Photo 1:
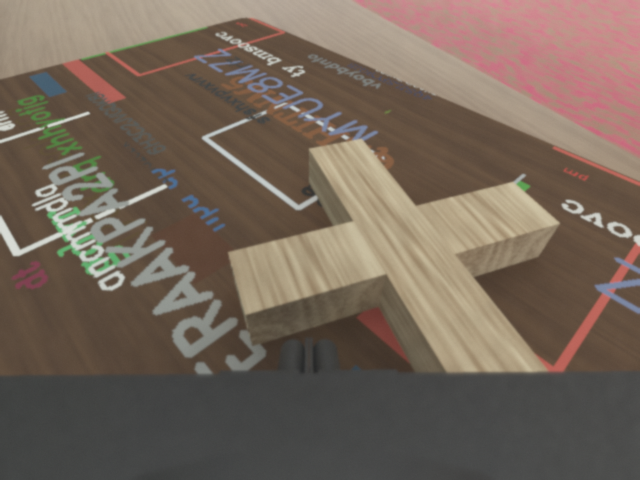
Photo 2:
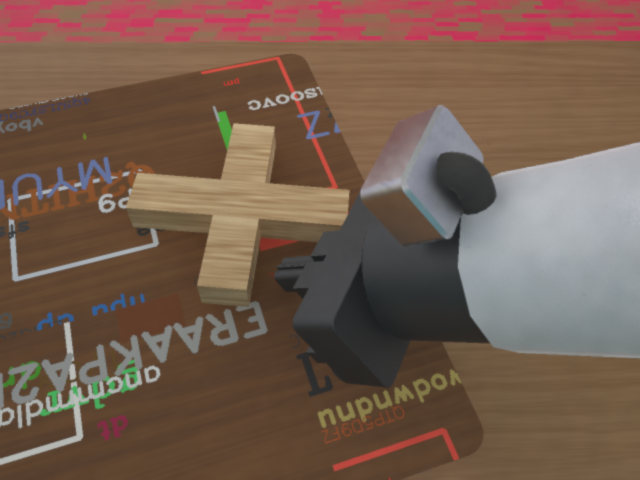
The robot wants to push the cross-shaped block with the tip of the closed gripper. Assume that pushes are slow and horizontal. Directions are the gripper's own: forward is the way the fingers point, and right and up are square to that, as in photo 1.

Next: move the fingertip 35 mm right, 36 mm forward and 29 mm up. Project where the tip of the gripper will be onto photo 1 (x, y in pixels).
(403, 246)

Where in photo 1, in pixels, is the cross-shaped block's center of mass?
(397, 254)

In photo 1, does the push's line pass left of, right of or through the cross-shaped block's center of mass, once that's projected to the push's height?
Through it

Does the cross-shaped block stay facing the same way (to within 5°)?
Yes.
